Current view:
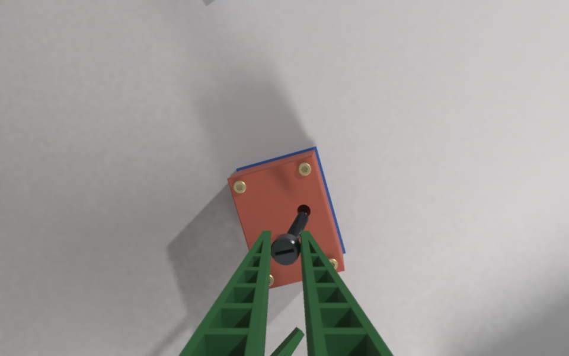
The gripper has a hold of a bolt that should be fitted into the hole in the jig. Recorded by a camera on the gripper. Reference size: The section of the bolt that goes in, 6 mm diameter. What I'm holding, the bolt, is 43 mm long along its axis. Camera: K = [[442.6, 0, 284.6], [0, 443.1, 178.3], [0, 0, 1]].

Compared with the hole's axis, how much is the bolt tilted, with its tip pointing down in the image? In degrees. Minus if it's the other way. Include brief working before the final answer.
Tip at [302, 217]
30 mm back along its center line: [290, 239]
If it were straight, that would be at [298, 234]
The difference has a component of 5.6 px down in the image
At about 2.36 px/mm, that's 5.6 / 2.36 = 2.4 mm
Its tail end leans asin(2.4 / 30) = 5° that way, so its tip points up in the image
So: -5
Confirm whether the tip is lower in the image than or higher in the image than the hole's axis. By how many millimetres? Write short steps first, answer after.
Tip at [302, 217], hole at [303, 211]
Gap along the axis ≈ 9.6 mm
Pushed straight in, it lands at [303, 213]
Its miss has a component of 2.0 px down in the image
Scale that way ≈ 1.97 px/mm
Offset = 2.0 / 1.97 = 1.0 mm
So: Lower, 1.0 mm
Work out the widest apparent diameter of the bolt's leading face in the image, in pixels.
12 px
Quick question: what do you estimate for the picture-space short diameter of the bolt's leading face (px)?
11 px
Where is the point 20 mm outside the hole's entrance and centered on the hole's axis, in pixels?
[301, 220]
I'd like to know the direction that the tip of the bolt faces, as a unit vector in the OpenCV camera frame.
[0.20, -0.22, 0.95]
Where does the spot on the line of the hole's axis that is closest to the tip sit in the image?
[302, 215]
